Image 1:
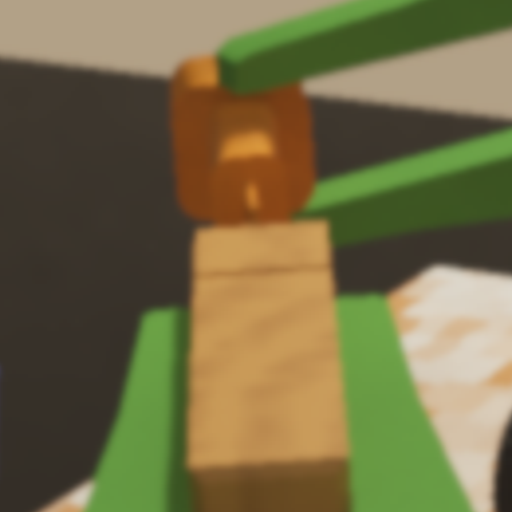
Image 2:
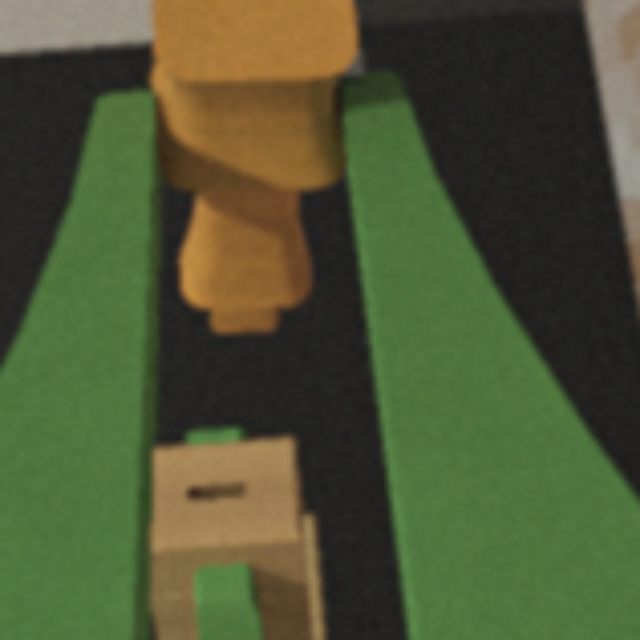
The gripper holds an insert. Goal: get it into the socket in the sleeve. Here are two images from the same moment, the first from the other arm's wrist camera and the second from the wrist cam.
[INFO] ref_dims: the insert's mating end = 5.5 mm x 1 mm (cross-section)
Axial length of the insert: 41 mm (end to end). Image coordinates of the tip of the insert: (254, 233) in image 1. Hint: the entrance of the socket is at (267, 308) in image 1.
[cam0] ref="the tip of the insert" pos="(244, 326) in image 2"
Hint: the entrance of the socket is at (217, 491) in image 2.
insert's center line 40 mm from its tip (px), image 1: (239, 121)
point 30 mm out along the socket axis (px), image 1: (262, 174)
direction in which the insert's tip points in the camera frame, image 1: [0.03, 0.23, -0.97]
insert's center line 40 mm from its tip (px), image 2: (252, 14)
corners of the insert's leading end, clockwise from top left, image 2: (212, 322), (275, 320), (276, 330), (213, 332)
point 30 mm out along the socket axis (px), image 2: (190, 316)
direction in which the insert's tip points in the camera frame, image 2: [0.01, 0.71, 0.70]
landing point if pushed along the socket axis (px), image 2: (263, 477)
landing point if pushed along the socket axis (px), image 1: (257, 357)

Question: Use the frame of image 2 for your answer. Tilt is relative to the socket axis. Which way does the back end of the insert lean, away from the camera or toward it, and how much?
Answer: Away from the camera, 2 degrees.

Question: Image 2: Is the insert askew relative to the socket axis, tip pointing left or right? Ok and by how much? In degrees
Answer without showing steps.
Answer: left, 5 deg

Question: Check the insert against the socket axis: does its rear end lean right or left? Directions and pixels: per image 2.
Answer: right

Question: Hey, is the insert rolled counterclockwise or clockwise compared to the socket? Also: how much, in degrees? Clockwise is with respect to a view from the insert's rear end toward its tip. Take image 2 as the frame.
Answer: 0 deg

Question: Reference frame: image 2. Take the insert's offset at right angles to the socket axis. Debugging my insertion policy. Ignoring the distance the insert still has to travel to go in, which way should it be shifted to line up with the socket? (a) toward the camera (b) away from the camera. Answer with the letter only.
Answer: a

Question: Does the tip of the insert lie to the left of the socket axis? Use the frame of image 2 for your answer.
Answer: no

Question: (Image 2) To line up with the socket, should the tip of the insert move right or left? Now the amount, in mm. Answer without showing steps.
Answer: left, 4 mm
